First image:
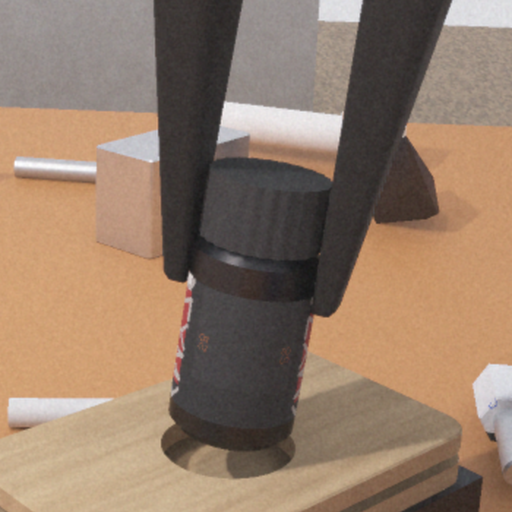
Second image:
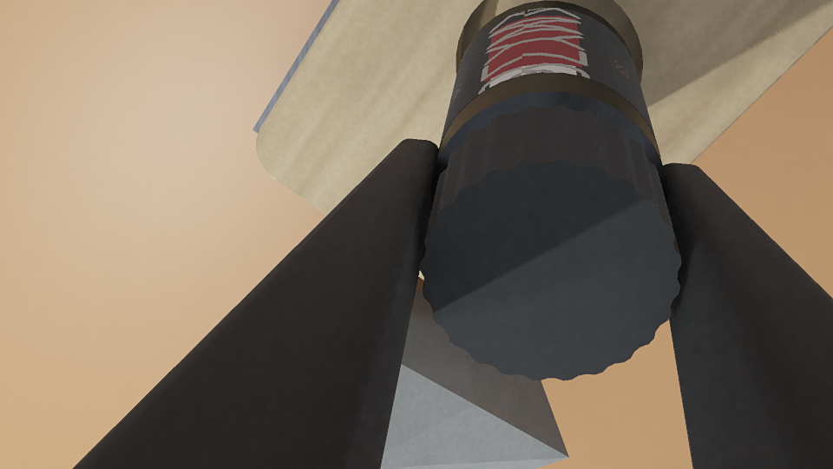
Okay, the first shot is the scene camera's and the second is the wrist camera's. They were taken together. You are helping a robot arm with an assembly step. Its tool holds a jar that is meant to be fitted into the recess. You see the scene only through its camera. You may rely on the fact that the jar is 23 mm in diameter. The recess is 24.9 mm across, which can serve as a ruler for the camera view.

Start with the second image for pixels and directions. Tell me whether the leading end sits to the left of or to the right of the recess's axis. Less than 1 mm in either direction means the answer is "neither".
neither
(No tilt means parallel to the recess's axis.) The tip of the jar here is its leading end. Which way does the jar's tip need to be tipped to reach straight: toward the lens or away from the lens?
Toward the lens, by 5°.
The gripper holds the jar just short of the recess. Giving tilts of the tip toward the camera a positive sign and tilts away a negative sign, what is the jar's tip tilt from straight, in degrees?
-5°
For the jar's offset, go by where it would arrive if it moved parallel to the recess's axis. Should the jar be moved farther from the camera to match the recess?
No
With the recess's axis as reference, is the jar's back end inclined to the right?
yes
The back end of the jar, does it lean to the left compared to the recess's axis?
no
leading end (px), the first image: [228, 427]
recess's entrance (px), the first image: [228, 444]
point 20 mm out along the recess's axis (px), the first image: [232, 345]
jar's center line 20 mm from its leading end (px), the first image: [246, 325]
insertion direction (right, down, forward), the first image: [-0.03, 0.95, 0.32]
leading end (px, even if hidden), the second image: [545, 84]
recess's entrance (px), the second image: [547, 68]
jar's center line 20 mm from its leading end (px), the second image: [546, 145]
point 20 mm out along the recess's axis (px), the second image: [530, 134]
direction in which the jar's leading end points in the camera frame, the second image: [0.12, -0.48, 0.87]
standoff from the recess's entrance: 3.9 mm
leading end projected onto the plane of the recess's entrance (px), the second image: [547, 72]
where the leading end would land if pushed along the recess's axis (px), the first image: [228, 446]
